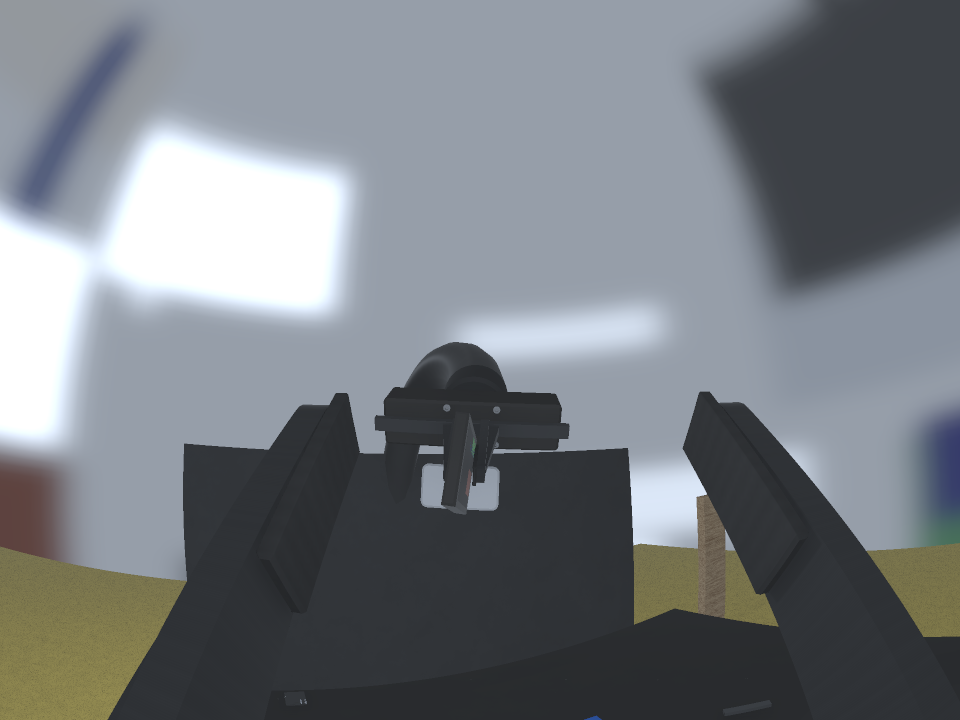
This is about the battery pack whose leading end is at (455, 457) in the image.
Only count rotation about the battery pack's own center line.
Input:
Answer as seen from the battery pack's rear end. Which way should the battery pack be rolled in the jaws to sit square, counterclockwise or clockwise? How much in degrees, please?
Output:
5° clockwise
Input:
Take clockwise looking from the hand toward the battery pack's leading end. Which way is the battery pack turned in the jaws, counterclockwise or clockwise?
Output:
Counterclockwise
